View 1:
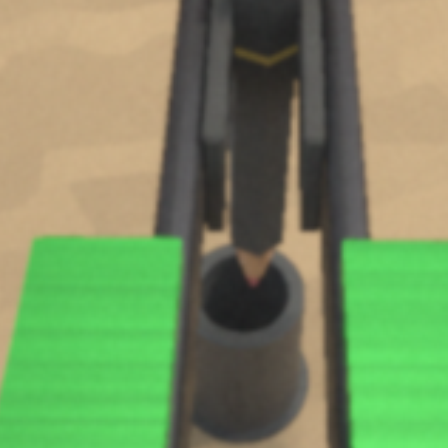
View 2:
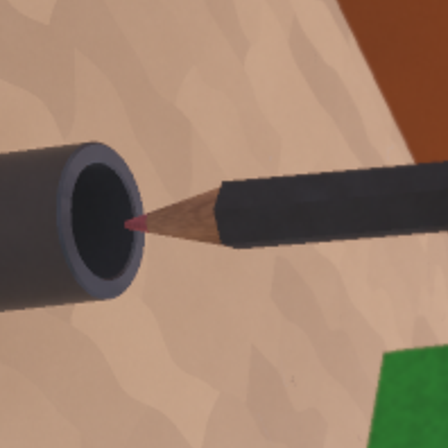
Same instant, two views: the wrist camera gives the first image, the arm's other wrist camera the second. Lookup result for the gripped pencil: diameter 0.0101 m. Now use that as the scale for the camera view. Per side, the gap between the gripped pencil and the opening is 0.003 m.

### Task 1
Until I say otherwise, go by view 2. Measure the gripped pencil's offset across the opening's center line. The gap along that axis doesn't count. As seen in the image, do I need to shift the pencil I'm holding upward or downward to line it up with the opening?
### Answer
upward

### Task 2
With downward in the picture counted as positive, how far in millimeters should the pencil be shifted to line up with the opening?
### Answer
-1 mm

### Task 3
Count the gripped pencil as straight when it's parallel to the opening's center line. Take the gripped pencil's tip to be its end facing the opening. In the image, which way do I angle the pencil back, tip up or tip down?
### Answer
Tip down

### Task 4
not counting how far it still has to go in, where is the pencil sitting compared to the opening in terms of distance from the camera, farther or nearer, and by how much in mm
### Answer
farther, 1 mm

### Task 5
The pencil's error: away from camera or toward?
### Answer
Away from the camera.

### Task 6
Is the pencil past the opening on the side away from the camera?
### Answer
Yes
